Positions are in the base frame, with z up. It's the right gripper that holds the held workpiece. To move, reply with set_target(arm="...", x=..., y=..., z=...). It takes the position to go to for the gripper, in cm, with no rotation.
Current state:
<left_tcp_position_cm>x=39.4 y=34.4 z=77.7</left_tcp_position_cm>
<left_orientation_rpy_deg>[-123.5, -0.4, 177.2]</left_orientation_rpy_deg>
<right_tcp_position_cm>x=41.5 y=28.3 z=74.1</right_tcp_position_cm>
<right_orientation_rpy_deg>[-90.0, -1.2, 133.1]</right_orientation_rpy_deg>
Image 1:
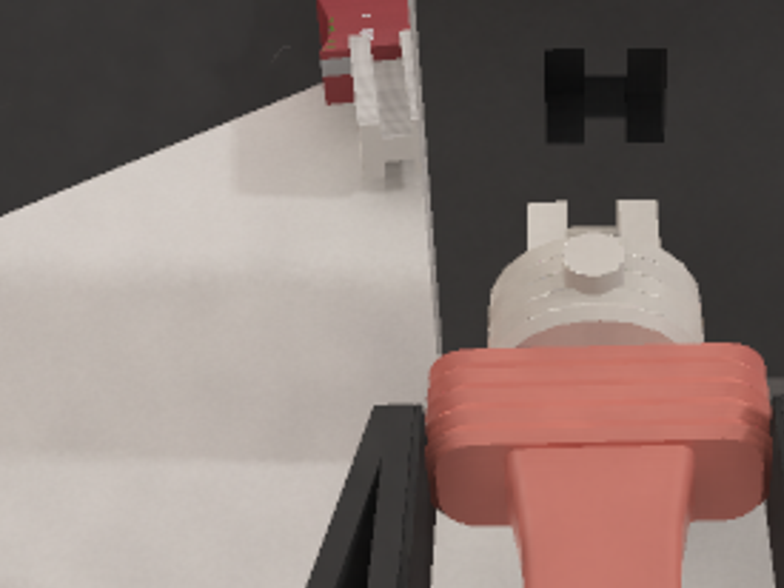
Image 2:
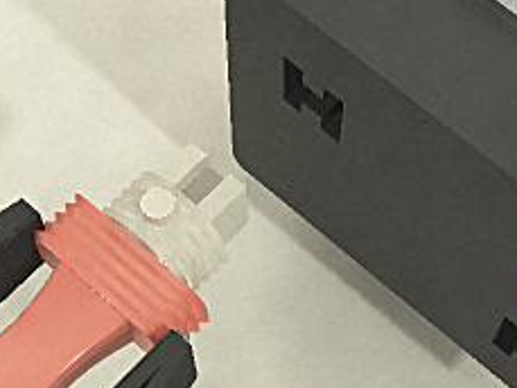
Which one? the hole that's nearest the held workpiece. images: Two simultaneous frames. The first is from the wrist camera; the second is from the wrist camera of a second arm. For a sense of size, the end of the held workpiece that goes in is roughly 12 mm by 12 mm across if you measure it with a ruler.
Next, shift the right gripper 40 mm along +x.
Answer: set_target(arm="right", x=45.5, y=28.3, z=74.1)
